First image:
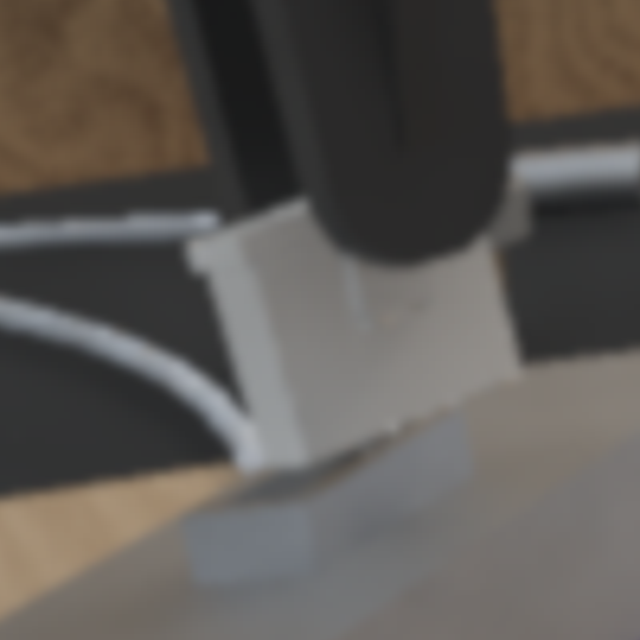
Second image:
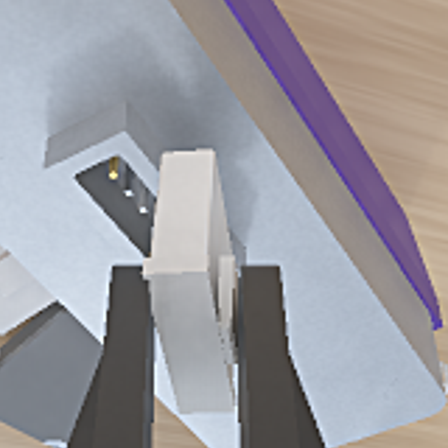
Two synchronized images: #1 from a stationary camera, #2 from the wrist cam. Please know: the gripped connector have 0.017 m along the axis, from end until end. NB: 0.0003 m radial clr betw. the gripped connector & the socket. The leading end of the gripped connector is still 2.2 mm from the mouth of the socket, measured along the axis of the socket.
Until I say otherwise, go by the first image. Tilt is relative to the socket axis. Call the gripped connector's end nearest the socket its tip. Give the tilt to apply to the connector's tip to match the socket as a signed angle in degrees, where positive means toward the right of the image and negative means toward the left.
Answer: -3.8°
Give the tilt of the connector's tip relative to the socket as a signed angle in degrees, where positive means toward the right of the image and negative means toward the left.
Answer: +3.8°
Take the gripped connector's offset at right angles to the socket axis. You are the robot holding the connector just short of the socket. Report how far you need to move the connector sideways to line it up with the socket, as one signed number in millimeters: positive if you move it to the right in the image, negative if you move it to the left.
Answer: -6 mm
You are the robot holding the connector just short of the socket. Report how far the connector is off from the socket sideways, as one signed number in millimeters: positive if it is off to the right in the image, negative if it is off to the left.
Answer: +6 mm
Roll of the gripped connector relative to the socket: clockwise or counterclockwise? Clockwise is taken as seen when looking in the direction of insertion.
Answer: clockwise
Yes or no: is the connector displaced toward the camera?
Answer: Yes
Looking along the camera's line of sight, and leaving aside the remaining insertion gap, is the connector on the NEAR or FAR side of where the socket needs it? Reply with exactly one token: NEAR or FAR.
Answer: NEAR
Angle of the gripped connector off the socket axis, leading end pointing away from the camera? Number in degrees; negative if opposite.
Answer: -1.8
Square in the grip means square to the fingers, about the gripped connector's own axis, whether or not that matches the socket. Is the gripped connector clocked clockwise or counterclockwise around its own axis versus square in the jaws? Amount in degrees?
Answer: counterclockwise, 8.0°
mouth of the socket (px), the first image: (324, 460)
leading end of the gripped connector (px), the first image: (395, 423)
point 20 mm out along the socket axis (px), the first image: (268, 195)
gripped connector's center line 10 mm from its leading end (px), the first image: (359, 291)
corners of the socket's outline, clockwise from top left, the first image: (219, 505), (354, 426), (424, 418), (292, 497)
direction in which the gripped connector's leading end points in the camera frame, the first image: [0.30, 0.92, 0.26]
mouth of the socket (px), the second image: (150, 228)
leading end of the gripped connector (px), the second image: (201, 221)
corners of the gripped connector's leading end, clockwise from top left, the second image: (160, 150), (214, 147), (237, 283), (190, 286)
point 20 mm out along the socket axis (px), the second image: (145, 369)
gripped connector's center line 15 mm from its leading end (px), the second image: (193, 331)
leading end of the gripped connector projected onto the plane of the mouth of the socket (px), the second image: (201, 207)
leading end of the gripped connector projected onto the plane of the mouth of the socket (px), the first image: (401, 452)
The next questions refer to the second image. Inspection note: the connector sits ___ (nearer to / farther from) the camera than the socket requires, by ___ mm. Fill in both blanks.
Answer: Nearer to, 3 mm
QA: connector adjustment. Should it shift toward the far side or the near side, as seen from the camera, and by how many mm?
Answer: Far side, 3 mm
